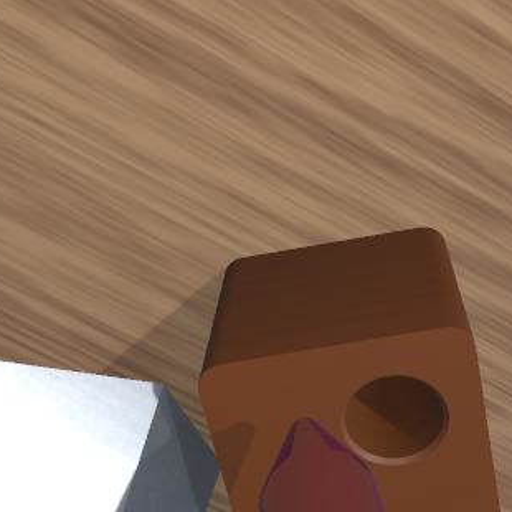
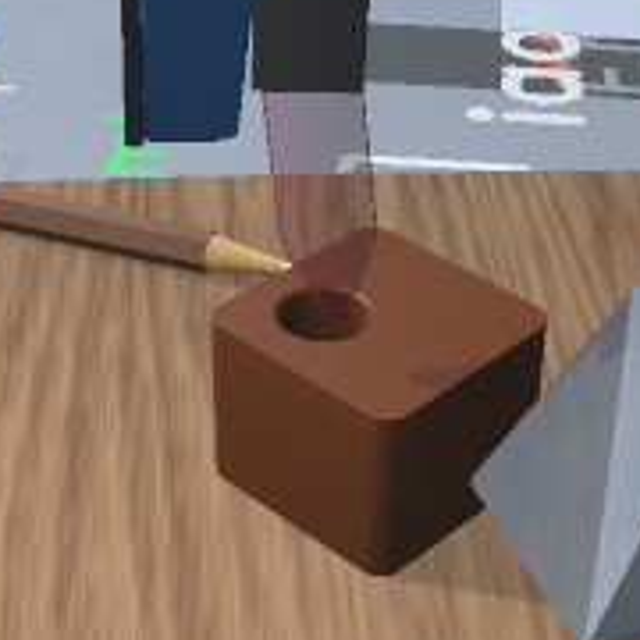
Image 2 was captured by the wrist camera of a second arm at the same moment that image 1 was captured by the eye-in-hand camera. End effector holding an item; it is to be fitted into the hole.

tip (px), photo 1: [304, 428]
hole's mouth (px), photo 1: [394, 421]
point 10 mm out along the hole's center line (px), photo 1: [400, 467]
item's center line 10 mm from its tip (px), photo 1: [314, 479]
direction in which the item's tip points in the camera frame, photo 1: [-0.18, -0.29, 0.94]
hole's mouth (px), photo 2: [324, 312]
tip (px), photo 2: [337, 314]
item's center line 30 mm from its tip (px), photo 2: [317, 139]
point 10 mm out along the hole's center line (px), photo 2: [324, 263]
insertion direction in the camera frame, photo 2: [0.02, 0.80, 0.60]
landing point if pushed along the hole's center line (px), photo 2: [336, 367]
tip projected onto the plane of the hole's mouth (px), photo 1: [305, 381]

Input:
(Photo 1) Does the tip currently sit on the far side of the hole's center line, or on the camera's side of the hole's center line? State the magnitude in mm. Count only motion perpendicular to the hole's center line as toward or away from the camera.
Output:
camera's side, 8.0 mm

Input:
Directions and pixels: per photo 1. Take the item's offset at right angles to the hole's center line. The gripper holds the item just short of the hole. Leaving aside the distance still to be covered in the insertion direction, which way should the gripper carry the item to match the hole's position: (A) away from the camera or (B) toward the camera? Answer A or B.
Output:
A

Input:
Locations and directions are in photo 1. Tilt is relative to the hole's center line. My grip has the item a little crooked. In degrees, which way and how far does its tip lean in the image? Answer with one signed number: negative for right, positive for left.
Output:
9.3°

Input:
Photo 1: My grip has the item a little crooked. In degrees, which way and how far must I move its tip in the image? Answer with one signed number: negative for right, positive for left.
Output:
-9.3°

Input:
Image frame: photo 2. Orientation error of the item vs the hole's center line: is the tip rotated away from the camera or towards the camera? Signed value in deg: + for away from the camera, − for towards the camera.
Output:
-6.8

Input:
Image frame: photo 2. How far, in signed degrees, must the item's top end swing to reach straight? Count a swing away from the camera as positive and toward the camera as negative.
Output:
-6.8°
